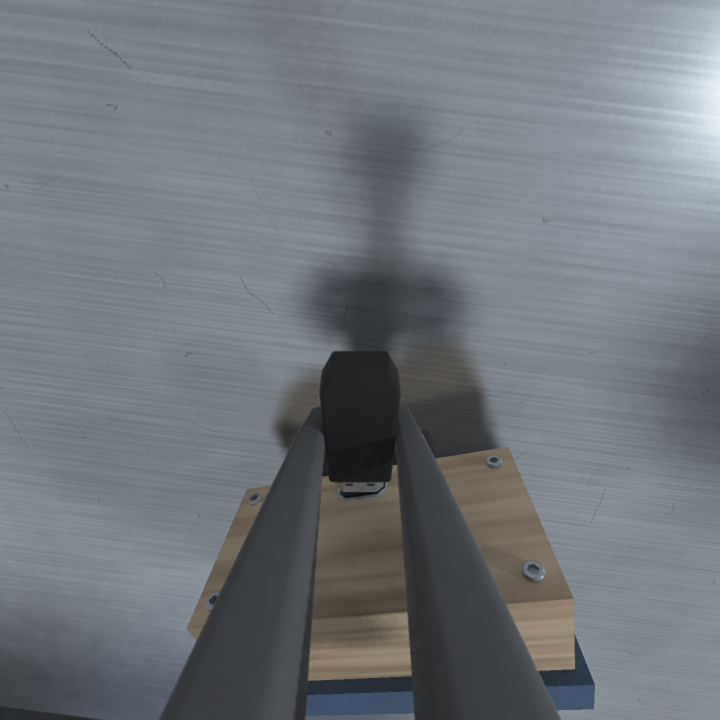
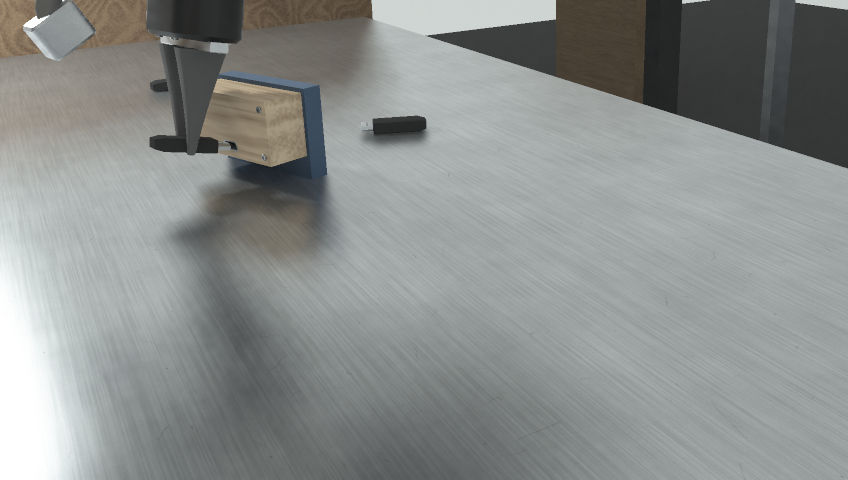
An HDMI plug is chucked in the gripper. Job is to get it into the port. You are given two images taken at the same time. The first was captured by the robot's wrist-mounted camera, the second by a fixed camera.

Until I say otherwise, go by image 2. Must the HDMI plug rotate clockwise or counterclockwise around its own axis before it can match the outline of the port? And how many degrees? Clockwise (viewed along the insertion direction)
2° clockwise
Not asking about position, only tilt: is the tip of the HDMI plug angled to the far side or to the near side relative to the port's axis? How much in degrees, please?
13° to the near side
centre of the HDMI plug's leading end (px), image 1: (360, 485)
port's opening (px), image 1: (361, 489)
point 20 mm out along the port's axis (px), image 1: (341, 440)
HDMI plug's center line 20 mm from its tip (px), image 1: (360, 445)
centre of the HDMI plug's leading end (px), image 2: (227, 145)
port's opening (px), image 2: (230, 145)
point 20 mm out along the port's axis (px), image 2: (205, 152)
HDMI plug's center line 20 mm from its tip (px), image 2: (197, 144)
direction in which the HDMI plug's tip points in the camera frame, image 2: [0.86, -0.01, 0.52]
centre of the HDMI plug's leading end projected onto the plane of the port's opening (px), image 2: (230, 145)
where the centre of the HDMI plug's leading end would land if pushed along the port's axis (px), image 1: (361, 490)
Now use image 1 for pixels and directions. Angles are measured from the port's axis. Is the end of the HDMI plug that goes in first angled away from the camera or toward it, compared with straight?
away
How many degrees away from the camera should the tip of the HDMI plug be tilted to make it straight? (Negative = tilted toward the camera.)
-18°
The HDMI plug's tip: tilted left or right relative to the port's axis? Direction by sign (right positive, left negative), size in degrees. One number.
-11
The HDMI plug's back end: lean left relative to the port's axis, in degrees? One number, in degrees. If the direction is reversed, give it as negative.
-11
